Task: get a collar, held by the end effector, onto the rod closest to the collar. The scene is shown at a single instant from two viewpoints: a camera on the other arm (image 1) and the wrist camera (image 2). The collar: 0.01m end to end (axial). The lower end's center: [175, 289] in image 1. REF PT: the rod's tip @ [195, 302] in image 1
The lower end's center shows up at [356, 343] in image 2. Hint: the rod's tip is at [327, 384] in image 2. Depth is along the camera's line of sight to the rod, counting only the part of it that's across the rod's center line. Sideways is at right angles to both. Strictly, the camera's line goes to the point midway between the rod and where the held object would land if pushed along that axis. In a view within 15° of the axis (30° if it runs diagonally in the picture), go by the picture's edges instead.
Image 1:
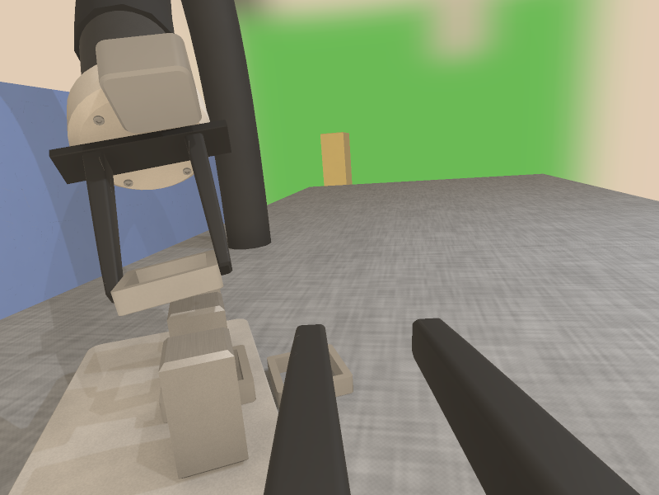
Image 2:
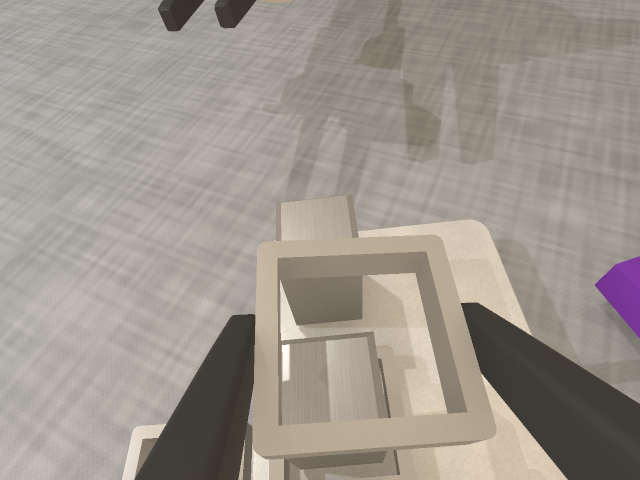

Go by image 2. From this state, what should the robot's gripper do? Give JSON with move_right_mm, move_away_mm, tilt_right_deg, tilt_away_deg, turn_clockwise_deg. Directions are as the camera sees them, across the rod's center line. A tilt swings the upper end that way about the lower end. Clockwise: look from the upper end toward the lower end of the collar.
{"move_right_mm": -7.7, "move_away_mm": -5.3, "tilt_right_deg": -7, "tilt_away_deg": 3, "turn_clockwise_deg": 0}
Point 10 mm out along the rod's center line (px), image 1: [192, 282]
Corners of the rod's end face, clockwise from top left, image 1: [173, 299], [217, 291], [219, 305], [171, 314]
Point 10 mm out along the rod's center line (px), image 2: [324, 371]
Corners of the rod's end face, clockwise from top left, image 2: [282, 345], [366, 336], [380, 431], [282, 439]
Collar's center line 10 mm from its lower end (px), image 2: [362, 327]
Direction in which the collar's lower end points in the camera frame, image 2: [-0.03, 0.54, 0.84]
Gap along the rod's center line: 9.4 mm
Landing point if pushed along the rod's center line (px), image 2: [357, 357]
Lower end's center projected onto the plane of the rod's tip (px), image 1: [178, 309]
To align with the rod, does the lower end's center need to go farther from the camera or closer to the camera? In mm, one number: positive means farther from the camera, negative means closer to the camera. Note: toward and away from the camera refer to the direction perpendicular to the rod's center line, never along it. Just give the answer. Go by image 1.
5.1
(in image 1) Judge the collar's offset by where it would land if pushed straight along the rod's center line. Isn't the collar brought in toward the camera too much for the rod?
Yes
